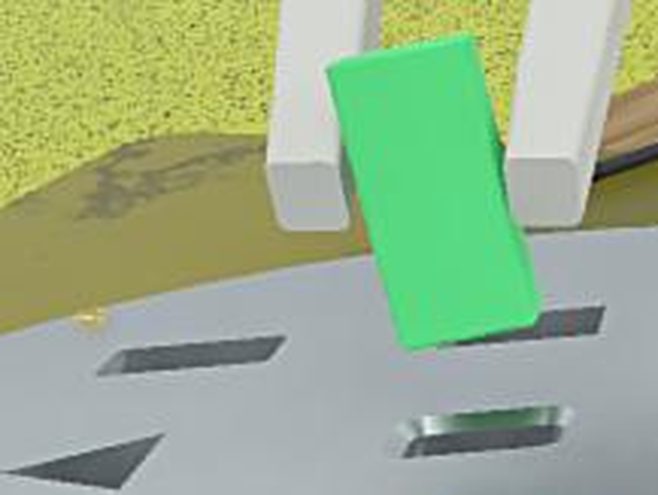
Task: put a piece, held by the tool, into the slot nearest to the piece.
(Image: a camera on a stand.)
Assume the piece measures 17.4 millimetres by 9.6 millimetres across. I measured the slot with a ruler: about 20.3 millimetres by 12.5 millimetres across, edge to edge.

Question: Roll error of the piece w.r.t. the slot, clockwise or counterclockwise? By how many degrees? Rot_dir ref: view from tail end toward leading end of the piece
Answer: 0.0°
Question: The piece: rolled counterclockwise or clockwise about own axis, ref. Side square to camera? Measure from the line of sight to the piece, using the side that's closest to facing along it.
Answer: Clockwise
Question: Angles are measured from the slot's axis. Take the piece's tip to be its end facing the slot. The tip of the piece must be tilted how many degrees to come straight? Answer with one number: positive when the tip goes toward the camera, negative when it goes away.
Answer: -5.0°
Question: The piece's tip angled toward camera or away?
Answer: toward
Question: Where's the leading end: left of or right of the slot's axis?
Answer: Right
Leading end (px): [473, 331]
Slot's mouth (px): [480, 431]
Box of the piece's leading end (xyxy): [404, 310, 540, 352]
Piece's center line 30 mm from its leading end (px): [411, 95]
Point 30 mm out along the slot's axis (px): [445, 201]
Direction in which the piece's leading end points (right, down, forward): [0.20, 0.94, 0.28]
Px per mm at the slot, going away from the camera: 2.4
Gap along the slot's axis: 13.3 mm
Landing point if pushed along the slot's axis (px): [488, 430]
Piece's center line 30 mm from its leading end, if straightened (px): [437, 93]
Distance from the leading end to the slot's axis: 1.0 mm
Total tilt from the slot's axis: 7.8°
